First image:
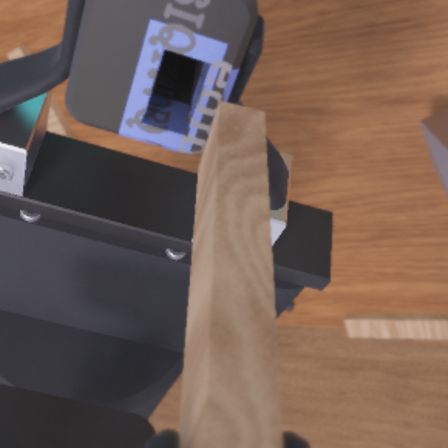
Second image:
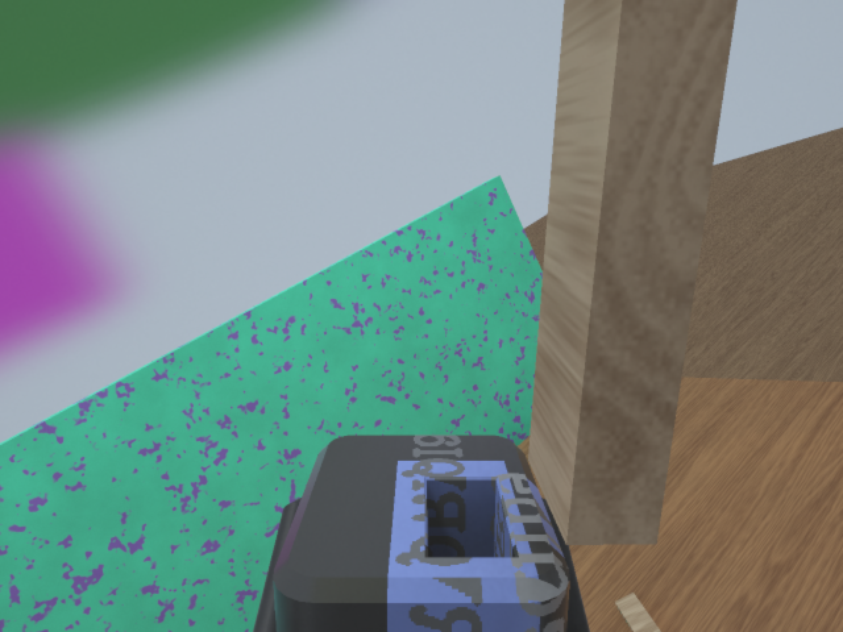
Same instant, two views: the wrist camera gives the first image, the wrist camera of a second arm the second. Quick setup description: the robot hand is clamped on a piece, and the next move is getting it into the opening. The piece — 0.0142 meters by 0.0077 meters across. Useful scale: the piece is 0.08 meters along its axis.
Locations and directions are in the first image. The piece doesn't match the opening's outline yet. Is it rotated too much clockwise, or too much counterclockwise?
It's rotated too much counterclockwise.
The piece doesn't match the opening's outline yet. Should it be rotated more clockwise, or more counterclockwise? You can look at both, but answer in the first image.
It should be rotated more clockwise.
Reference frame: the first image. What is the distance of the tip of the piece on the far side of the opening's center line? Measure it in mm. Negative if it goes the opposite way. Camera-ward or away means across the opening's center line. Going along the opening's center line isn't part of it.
6
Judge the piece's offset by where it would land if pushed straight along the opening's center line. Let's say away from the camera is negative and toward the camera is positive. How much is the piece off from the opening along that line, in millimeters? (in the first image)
-6 mm
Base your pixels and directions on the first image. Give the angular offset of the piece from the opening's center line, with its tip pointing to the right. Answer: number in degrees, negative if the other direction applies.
-1
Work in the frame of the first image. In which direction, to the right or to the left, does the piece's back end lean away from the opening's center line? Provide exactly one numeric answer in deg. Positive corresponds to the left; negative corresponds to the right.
-1
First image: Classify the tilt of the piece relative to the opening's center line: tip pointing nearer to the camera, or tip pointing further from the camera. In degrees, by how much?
Nearer, 3°
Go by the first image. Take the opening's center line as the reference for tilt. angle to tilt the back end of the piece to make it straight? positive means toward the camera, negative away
+3°
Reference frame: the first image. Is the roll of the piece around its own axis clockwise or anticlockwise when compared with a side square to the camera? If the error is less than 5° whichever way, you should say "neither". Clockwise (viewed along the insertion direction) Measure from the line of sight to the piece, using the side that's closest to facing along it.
Clockwise
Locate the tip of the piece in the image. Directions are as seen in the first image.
(230, 140)
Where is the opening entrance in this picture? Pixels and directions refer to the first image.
(175, 94)
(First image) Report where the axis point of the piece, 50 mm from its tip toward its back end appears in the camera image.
(226, 388)
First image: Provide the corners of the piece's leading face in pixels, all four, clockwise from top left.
(219, 100), (264, 111), (240, 178), (198, 168)
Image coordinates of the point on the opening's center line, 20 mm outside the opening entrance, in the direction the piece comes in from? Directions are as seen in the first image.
(164, 159)
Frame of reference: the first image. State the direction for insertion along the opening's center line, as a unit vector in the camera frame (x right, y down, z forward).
[0.02, -0.59, 0.81]
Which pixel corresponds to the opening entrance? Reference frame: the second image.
(466, 512)
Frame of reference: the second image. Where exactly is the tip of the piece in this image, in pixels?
(584, 496)
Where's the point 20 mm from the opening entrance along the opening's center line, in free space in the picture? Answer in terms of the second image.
(469, 320)
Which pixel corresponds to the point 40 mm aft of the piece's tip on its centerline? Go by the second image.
(634, 38)
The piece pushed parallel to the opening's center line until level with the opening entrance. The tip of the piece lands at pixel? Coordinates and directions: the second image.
(582, 531)
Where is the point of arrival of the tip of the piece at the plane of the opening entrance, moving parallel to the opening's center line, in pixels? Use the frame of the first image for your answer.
(230, 129)
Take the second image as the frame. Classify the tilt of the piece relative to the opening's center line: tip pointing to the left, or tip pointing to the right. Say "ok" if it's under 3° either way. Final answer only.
ok
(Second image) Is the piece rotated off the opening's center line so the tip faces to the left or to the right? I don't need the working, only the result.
Left
